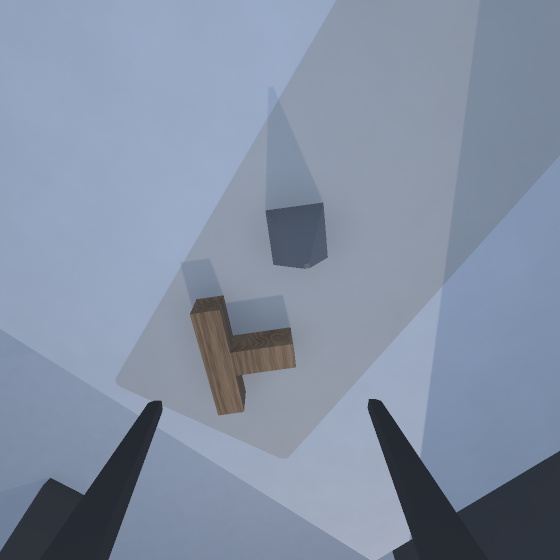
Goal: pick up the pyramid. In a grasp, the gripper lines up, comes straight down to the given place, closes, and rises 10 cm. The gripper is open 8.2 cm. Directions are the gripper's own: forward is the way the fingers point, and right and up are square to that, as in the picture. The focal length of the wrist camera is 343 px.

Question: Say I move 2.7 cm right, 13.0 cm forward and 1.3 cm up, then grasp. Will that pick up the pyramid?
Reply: Yes

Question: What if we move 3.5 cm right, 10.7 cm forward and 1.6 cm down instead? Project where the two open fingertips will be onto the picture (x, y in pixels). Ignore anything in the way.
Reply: [258, 312] and [374, 312]

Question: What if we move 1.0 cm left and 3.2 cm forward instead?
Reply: [160, 357] and [330, 356]

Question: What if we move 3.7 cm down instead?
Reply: [171, 470] and [358, 467]

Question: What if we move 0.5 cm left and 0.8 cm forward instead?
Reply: [154, 391] and [350, 390]

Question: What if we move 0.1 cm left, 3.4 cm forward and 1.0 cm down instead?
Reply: [181, 370] and [345, 370]

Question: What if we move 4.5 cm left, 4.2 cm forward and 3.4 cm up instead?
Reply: [82, 283] and [259, 284]

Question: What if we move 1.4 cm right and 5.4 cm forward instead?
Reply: [215, 332] and [366, 332]
